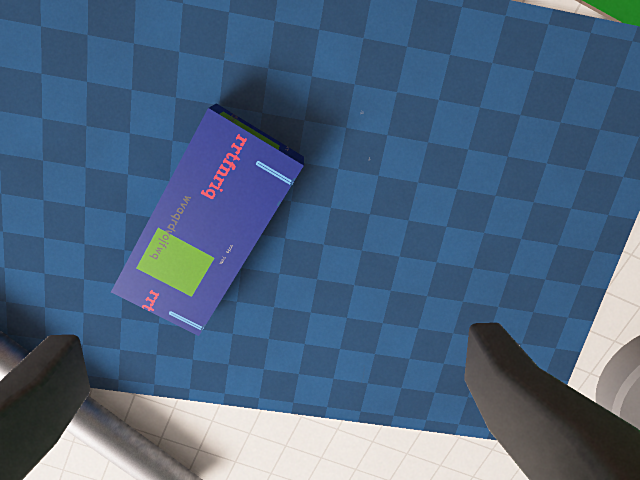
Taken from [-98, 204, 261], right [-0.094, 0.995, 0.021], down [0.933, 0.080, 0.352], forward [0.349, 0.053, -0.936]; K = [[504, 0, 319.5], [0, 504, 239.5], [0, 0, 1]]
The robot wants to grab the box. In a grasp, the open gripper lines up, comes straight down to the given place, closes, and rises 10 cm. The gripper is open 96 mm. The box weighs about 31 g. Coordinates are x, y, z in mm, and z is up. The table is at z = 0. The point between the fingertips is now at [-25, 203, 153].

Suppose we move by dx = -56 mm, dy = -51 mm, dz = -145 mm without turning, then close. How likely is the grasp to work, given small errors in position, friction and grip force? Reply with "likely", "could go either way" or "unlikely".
unlikely

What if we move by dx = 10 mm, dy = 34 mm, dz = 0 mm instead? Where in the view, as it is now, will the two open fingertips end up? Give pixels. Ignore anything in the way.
[221, 405] and [586, 394]

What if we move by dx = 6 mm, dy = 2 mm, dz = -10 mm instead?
[108, 360] and [458, 350]

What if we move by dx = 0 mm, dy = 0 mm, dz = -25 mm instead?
[120, 315] and [441, 306]

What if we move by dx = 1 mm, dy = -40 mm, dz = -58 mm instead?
[39, 263] and [308, 256]
